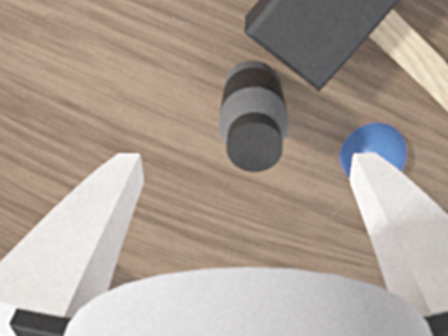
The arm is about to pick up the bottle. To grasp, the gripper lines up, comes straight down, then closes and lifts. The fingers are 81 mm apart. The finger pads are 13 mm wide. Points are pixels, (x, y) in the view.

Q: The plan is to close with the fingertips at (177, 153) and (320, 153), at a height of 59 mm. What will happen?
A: It slips out of the fingers as they lift.
